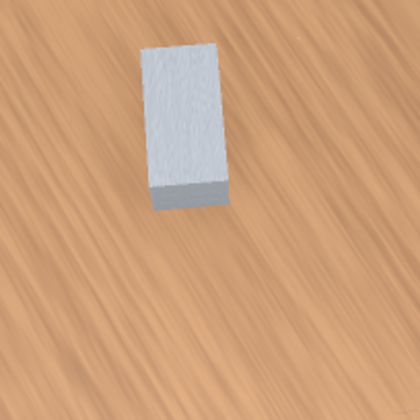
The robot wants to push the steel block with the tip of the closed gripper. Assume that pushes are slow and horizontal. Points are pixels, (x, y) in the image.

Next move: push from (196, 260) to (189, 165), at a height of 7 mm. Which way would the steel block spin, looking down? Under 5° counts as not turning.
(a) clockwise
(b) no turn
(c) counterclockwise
b
